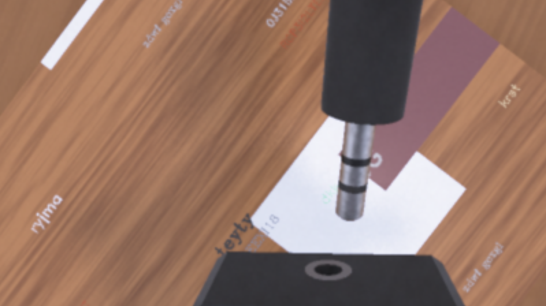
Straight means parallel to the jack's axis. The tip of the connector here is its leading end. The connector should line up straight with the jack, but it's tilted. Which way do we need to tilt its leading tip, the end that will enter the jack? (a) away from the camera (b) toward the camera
b
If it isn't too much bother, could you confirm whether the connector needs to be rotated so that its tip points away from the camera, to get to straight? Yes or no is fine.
No
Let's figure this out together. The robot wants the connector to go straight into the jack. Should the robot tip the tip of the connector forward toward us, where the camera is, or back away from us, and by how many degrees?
Forward toward us, 13 degrees.
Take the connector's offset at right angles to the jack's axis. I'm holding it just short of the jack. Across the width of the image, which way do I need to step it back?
To the left.
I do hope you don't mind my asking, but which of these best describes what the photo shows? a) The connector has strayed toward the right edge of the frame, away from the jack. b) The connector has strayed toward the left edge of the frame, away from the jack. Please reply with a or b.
a
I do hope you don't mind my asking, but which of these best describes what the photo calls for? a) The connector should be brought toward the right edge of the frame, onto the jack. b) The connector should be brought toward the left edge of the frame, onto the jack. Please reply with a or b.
b
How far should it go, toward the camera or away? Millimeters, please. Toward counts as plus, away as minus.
-1 mm
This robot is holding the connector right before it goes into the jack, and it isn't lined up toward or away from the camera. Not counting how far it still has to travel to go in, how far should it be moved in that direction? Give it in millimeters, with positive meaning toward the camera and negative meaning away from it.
-1 mm
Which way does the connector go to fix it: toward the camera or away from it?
Away from the camera, 1 mm.
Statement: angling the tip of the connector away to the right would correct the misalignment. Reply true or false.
true
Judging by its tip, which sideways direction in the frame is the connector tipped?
Left
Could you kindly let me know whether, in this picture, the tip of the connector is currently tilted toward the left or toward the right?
The tip is tilted toward the left.
